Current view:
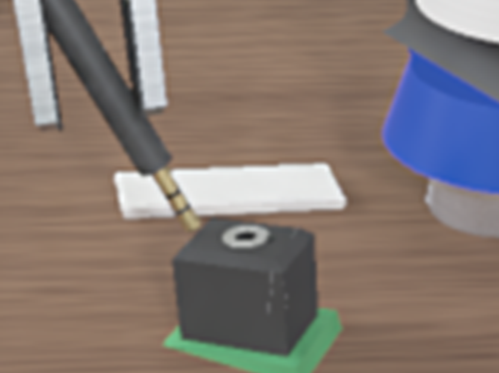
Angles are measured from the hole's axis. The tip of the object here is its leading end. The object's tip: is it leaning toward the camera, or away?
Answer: toward
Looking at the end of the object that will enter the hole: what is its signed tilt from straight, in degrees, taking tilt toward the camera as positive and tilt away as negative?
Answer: 3.4°
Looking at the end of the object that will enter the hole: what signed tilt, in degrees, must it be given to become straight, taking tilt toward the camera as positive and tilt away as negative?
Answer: -3.4°
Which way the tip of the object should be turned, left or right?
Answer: It should be turned to the left.
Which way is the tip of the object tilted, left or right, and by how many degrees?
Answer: Right, 24.6 degrees
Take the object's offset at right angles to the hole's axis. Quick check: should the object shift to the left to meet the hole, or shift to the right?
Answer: It should shift to the right.
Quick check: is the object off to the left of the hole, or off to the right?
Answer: It's off to the left.
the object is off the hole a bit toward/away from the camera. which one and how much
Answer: away, 3 mm
